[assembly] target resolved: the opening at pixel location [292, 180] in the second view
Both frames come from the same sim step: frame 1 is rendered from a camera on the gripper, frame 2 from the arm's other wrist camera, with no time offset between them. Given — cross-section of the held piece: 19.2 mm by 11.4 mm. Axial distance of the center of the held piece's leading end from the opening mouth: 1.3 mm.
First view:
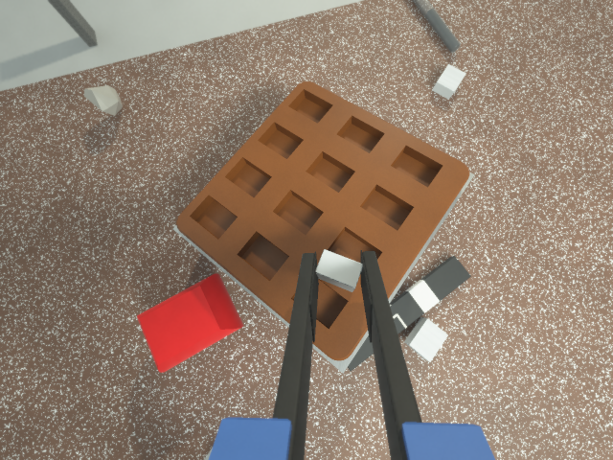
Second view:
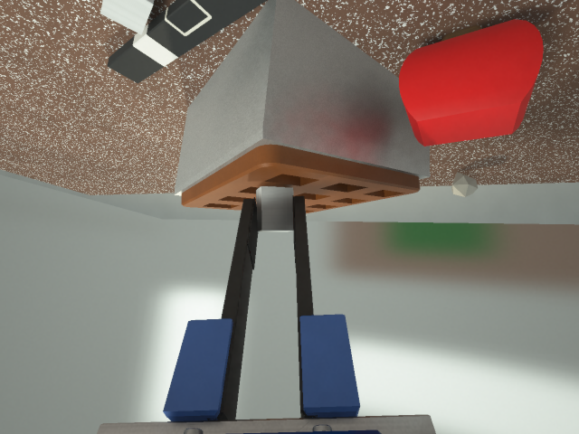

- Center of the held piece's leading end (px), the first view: (338, 275)
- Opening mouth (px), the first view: (319, 299)
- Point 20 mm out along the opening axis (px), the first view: (316, 298)
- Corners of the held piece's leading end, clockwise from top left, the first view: (326, 258), (359, 271), (352, 292), (318, 278)
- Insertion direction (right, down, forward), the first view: [0.09, 0.31, 0.95]
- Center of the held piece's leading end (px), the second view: (274, 188)
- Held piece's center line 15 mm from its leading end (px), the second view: (275, 213)
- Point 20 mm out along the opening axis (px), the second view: (293, 217)
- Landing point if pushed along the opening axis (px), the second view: (274, 186)
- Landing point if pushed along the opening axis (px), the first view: (338, 275)
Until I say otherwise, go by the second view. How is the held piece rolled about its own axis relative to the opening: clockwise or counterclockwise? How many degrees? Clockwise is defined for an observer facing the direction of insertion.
15° counterclockwise
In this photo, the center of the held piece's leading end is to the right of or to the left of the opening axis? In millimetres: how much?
10.1 mm left
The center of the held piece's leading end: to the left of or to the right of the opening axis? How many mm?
10.1 mm left
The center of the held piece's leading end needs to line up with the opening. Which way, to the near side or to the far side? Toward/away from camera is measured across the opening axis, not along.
Near side
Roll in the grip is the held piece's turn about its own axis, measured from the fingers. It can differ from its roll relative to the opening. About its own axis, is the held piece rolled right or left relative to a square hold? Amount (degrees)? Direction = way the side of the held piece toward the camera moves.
23° right
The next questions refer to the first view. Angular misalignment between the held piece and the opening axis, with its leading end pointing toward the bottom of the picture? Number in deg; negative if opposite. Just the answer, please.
0
